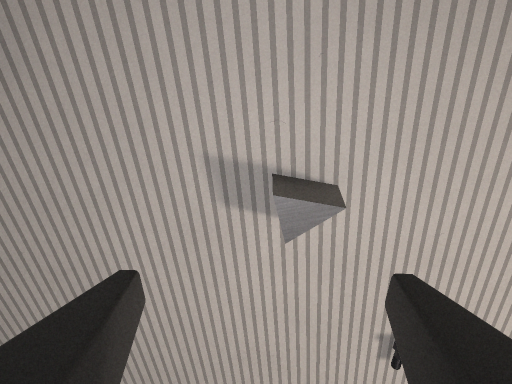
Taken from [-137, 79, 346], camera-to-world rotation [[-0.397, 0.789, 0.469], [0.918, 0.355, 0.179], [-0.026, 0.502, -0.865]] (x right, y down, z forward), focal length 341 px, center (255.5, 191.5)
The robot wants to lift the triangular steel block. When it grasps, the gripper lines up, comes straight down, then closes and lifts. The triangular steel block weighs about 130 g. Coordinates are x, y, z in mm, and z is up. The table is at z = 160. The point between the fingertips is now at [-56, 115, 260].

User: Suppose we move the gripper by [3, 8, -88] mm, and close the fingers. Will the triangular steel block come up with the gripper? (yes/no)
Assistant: yes
